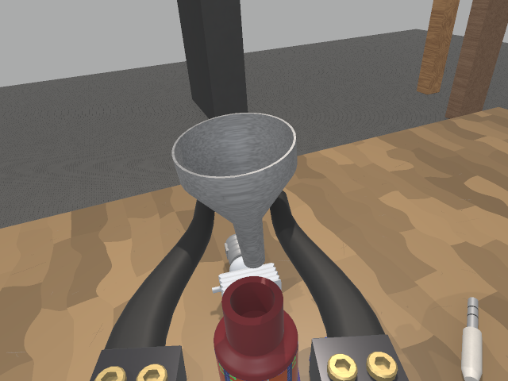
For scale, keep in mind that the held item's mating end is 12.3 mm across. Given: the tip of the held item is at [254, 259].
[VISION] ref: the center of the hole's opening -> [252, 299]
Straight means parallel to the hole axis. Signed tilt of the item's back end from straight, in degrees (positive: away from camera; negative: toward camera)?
-5.6°

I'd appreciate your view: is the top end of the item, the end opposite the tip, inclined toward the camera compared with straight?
Yes

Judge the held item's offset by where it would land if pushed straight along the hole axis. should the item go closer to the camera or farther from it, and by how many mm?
closer to the camera, 20.7 mm

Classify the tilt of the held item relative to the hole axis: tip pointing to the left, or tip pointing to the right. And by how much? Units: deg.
3.6 degrees right

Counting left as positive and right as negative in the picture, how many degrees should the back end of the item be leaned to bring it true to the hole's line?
-3.6°

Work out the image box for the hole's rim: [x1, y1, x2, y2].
[230, 282, 274, 317]

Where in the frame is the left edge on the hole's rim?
[230, 301]

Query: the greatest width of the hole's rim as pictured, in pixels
45

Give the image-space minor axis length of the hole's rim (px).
35

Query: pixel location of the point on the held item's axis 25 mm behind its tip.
[247, 219]

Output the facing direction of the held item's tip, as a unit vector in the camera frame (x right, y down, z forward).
[0.11, 0.78, 0.61]

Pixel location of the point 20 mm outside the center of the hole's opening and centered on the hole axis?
[249, 262]

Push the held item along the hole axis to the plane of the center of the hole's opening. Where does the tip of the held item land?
[254, 262]

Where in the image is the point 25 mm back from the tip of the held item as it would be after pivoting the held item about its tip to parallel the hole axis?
[250, 214]

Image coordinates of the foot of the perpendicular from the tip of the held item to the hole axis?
[252, 296]
